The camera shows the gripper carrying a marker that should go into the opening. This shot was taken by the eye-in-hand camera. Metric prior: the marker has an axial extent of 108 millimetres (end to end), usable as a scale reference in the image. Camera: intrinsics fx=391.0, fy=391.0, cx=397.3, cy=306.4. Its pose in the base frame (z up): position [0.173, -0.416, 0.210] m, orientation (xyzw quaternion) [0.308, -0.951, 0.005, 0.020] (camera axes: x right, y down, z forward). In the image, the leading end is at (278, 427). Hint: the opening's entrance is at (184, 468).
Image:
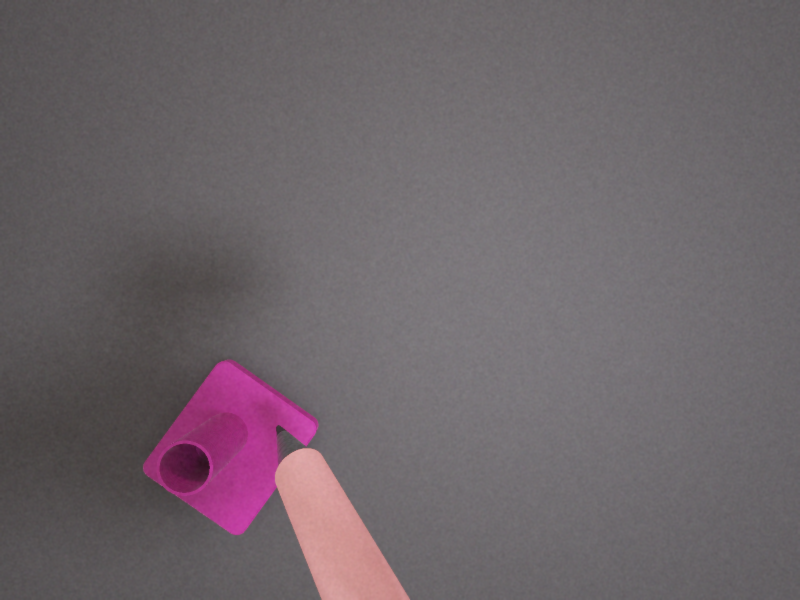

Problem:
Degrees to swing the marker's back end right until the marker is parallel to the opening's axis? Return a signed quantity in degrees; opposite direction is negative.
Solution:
-28
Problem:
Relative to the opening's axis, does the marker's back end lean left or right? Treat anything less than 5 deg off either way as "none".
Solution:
right
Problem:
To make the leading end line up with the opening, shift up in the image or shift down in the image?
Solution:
down
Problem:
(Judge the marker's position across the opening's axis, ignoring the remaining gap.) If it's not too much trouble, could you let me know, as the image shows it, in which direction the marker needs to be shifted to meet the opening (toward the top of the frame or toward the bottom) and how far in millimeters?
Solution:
Toward the bottom of the frame, 17 mm
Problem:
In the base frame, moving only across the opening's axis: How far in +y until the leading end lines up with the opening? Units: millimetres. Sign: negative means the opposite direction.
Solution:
37
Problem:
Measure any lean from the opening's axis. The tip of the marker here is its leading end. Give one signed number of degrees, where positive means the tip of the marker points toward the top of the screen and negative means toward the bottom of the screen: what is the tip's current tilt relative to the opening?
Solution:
15
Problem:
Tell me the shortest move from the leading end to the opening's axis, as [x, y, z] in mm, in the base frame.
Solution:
[20.7, 36.6, 0.0]
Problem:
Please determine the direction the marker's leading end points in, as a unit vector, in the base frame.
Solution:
[0.53, 0.07, -0.85]
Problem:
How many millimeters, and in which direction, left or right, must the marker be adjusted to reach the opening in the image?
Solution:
38 mm, left
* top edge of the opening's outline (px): (184, 443)
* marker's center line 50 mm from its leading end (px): (322, 514)
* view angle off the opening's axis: 33 deg
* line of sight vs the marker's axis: 34 deg
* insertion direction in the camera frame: [-0.04, 0.00, 1.00]
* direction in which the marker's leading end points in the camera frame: [-0.51, -0.25, 0.82]
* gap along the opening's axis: 4 mm
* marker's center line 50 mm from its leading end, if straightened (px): (228, 485)
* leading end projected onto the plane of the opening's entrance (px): (281, 423)
